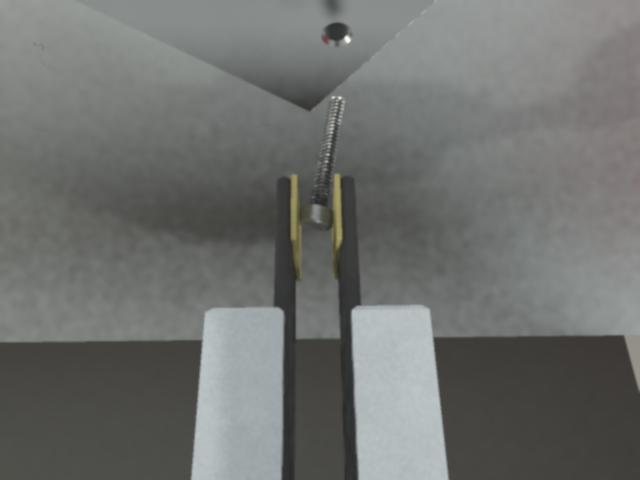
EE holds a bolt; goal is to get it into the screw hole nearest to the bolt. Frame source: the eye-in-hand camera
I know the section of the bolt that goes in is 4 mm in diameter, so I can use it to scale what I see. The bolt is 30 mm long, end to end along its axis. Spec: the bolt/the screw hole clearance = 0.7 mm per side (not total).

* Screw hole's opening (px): (336, 34)
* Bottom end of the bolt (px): (338, 100)
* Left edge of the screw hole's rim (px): (325, 35)
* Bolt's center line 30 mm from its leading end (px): (314, 225)
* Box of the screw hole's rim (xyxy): [325, 25, 348, 43]
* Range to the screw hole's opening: 12.2 cm
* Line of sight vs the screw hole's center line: 43°
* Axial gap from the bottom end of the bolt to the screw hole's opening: 14.3 mm
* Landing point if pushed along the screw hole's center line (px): (336, 52)
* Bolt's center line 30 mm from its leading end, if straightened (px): (342, 217)

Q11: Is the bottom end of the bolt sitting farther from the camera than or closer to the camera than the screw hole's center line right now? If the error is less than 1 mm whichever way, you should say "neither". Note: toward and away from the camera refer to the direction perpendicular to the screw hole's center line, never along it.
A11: Farther

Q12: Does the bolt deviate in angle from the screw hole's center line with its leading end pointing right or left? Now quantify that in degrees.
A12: Right, 12°

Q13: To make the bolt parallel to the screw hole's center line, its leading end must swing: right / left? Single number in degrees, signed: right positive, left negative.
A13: -12

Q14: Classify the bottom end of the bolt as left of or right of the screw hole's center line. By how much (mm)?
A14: Left, 0.3 mm

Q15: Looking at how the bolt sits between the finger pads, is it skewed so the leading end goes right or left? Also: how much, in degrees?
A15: Right, 11°

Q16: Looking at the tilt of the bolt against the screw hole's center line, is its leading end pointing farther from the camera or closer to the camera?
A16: Closer
